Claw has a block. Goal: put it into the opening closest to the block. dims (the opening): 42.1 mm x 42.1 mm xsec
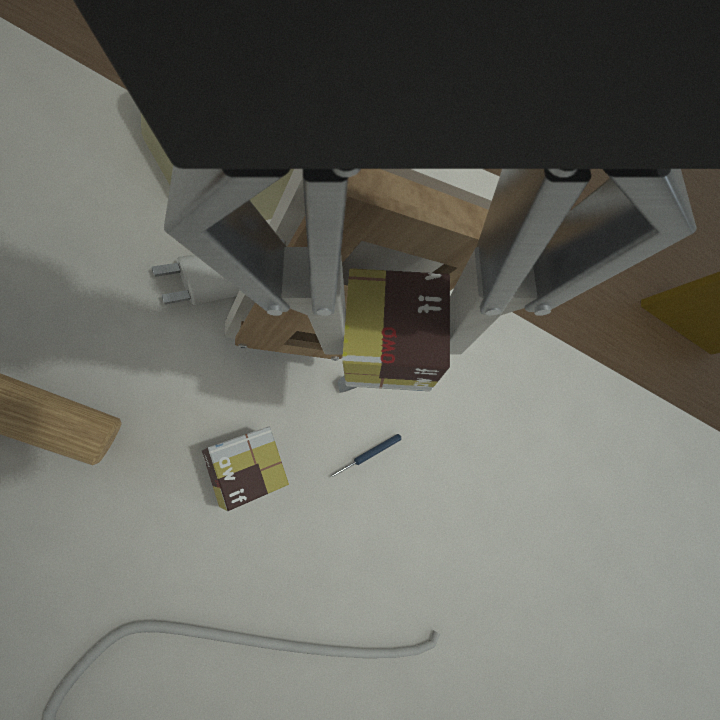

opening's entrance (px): [383, 279]
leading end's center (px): [395, 292]
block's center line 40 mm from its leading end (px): [391, 378]
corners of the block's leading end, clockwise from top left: [351, 268], [447, 273], [430, 312], [352, 308]
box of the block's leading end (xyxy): [351, 268, 447, 312]
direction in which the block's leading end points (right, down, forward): [0.06, -0.96, 0.28]
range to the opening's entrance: 18.1 cm
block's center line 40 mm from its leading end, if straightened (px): [397, 378]
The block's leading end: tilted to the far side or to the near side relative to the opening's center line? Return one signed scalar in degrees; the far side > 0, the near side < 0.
+1
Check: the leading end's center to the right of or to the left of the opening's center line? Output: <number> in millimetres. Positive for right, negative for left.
+5.1
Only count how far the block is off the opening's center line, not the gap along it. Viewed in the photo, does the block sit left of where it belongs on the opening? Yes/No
No
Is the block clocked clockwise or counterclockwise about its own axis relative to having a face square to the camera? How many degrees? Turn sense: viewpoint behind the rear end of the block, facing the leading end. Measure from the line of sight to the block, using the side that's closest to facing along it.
clockwise, 4°
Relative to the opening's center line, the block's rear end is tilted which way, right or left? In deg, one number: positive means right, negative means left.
-3
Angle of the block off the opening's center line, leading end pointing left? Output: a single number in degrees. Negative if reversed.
-3
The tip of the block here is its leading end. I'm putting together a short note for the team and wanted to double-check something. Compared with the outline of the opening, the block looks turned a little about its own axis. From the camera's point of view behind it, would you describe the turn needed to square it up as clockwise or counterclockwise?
Clockwise
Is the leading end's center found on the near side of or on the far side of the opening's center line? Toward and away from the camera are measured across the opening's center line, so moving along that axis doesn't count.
far side
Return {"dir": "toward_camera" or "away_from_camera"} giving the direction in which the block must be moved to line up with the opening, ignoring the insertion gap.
{"dir": "toward_camera"}
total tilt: 4°
